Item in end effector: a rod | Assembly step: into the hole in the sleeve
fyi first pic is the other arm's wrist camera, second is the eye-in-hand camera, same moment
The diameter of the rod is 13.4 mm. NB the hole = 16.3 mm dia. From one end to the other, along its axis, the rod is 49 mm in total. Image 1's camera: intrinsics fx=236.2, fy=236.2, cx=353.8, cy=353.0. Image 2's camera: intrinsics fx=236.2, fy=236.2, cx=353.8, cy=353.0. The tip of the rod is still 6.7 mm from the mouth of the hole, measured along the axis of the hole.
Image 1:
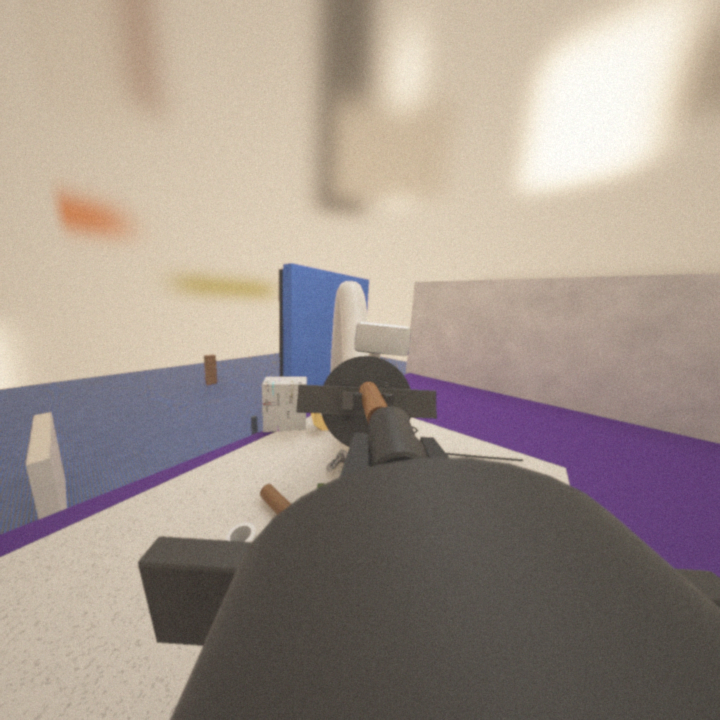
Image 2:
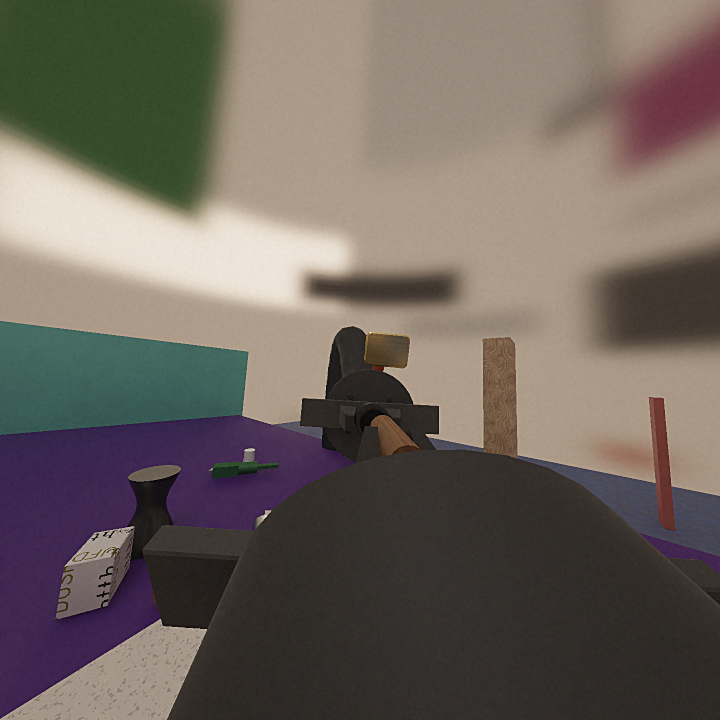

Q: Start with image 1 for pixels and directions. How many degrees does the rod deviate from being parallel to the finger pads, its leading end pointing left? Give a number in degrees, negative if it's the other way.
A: -3.7
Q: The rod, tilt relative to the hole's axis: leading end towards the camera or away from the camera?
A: Towards
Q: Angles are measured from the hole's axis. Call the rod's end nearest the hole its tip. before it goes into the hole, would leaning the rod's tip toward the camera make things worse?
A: yes
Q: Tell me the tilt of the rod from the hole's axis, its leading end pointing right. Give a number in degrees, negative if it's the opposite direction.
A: 6.3
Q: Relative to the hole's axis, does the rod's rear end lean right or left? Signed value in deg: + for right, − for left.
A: -6.3
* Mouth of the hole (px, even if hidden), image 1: (389, 425)
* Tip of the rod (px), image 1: (379, 418)
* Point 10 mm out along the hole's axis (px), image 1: (387, 415)
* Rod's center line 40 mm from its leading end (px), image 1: (370, 394)
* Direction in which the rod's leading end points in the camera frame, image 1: [0.06, 0.14, -0.99]
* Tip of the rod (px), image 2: (382, 427)
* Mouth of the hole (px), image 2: (373, 424)
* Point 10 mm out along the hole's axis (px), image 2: (375, 426)
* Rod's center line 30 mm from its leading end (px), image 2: (394, 445)
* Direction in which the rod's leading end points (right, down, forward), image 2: [-0.06, 0.05, 1.00]
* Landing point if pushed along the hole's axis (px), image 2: (381, 425)
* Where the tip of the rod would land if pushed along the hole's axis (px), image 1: (380, 425)
